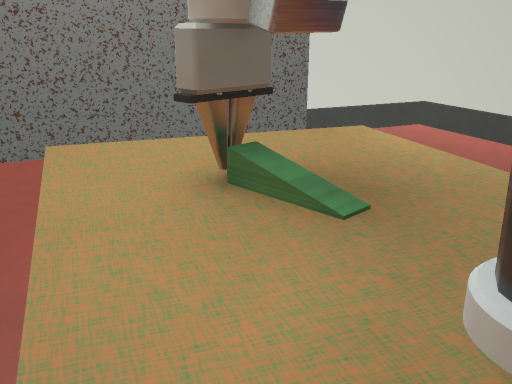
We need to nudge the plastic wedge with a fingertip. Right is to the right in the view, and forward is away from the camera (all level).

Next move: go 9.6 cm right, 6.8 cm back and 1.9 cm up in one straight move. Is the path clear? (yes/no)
no
